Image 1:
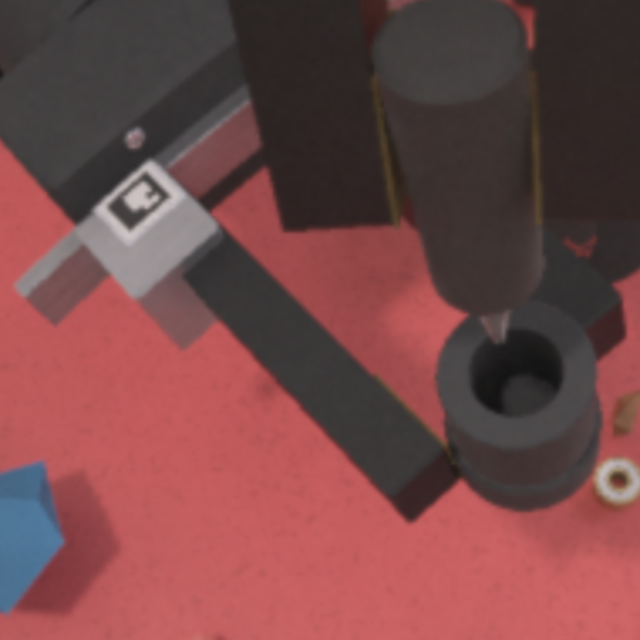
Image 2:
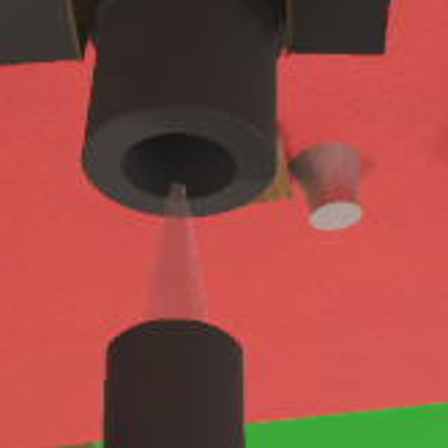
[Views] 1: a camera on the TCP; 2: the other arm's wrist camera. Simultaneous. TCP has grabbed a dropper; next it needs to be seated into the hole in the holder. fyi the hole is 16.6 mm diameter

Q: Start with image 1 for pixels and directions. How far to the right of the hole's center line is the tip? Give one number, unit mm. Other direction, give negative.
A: -2

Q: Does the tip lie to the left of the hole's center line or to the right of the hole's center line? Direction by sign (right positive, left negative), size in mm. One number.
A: -2

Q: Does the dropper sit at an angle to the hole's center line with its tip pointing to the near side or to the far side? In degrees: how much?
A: near side, 3.1 deg

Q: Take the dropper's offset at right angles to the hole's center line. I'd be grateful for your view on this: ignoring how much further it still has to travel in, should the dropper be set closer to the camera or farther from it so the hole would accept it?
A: closer

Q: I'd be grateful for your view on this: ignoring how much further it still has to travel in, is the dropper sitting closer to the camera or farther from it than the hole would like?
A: farther

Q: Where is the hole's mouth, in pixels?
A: x=515, y=372

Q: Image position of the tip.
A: x=498, y=338

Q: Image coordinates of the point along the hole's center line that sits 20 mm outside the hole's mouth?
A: x=509, y=328

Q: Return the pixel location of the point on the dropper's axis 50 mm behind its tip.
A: x=471, y=176

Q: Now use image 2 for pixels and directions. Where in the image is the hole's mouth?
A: x=178, y=168

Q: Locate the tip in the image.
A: x=177, y=187

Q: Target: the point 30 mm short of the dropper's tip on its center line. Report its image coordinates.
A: x=174, y=387

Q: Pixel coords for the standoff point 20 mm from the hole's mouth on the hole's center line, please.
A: x=172, y=289

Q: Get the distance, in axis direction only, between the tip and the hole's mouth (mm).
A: 7 mm

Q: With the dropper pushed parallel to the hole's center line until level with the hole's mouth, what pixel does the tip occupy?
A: x=180, y=149

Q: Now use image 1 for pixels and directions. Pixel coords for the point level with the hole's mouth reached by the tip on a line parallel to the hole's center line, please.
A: x=500, y=352
